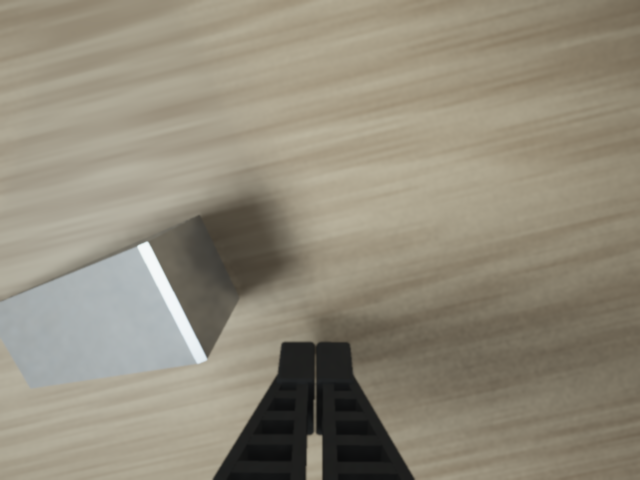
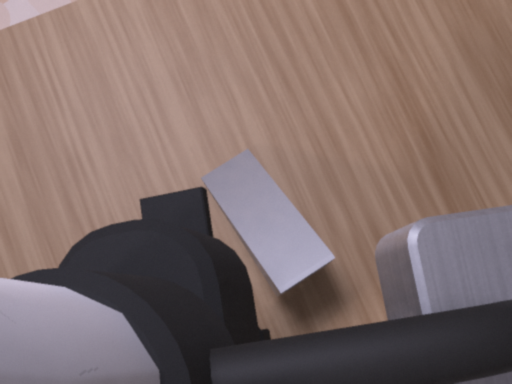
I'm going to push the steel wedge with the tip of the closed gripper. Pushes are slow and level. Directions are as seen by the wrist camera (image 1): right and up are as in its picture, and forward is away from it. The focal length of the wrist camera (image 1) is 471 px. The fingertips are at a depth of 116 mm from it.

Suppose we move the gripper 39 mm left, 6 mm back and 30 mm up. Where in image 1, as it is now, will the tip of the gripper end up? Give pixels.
(146, 247)

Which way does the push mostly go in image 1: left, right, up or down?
left

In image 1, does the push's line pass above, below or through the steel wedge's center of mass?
Above it

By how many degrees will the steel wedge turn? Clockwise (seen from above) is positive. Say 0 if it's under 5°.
-41

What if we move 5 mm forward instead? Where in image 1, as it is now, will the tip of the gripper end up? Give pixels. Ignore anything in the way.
(315, 362)

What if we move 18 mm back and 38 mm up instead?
(314, 208)
